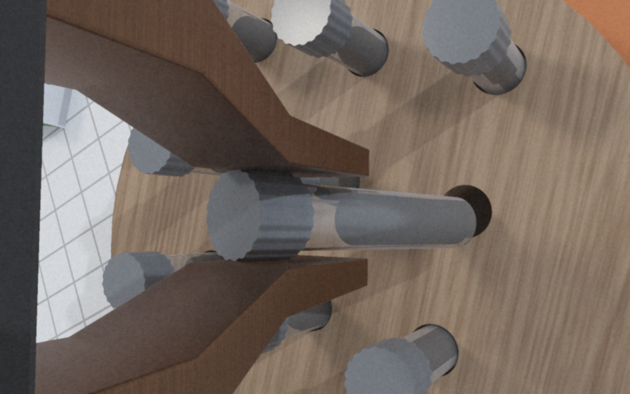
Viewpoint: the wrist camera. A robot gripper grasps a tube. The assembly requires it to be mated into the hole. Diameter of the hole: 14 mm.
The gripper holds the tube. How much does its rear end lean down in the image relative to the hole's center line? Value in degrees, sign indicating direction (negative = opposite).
-1
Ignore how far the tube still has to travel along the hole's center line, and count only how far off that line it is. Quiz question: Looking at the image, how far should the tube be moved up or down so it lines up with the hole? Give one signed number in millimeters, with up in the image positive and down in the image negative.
+3 mm
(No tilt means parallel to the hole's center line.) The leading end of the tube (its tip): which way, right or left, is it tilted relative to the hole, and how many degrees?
Right, 18°
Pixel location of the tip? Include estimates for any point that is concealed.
(455, 222)
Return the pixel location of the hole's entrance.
(464, 211)
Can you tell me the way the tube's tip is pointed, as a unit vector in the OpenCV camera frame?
[0.72, 0.05, 0.69]
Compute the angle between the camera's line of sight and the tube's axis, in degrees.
33 deg
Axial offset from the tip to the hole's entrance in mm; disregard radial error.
Can't tell exactly when looking along the axis: roughly 4 to 21 mm. A side view would help.
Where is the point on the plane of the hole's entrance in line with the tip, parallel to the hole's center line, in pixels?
(463, 222)
